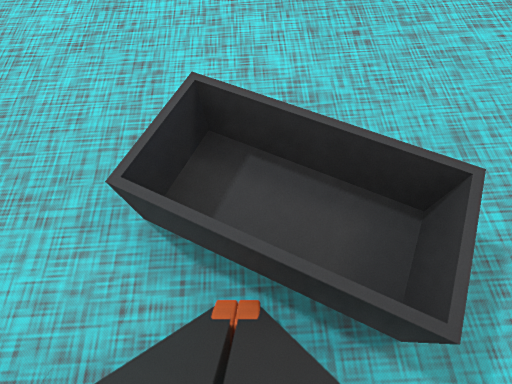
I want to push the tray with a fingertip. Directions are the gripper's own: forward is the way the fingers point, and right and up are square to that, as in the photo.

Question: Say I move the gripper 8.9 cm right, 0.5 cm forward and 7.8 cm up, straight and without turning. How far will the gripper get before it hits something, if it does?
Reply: About 1.3 cm

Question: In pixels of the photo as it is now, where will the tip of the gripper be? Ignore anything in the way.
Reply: (470, 120)
